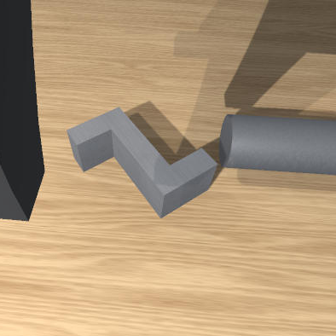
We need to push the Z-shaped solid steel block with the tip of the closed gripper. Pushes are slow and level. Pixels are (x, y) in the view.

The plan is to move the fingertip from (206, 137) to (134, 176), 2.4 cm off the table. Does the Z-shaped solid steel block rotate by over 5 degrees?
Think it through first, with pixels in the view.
In the view, it goes mostly left.
The center of mass is at (139, 160). Projected to the push's height, it's at (139, 153).
The push's line passes below the center of mass.
Pushing left, below the center of mass, turns it clockwise.
Answer: Yes.
